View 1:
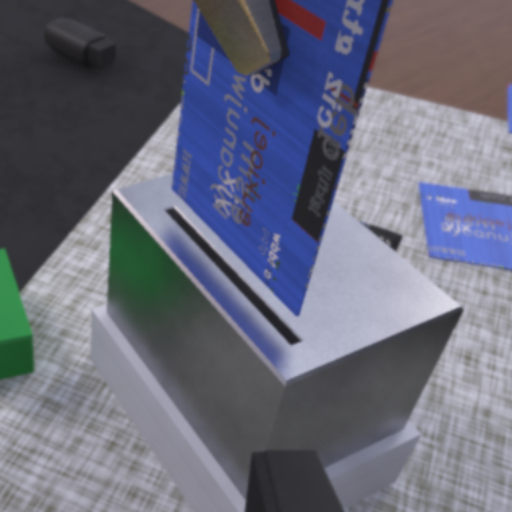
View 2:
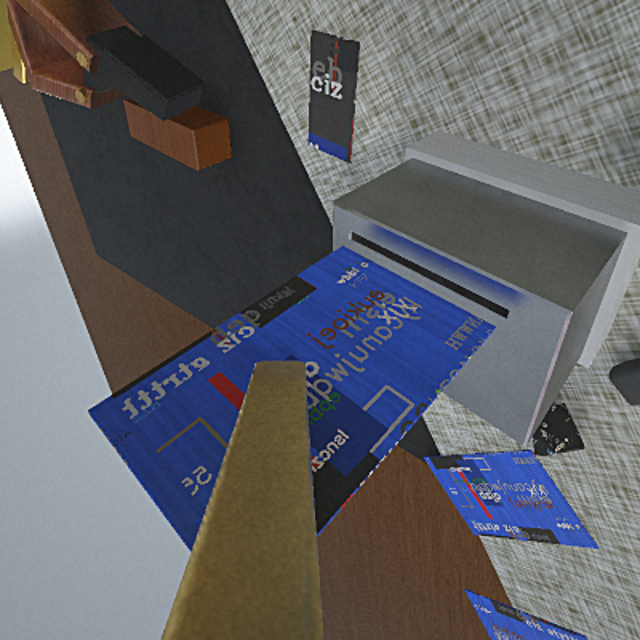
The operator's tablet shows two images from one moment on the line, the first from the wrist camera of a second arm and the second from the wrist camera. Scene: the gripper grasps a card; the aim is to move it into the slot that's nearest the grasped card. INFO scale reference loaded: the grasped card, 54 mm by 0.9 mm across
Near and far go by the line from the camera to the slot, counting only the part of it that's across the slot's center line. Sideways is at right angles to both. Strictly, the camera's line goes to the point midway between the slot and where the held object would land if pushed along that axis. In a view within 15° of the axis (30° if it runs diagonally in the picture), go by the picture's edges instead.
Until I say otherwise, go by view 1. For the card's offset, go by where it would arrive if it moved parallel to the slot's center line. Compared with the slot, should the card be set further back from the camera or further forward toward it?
Further forward

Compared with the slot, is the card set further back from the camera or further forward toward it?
Further back

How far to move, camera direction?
0.8 mm toward the camera.
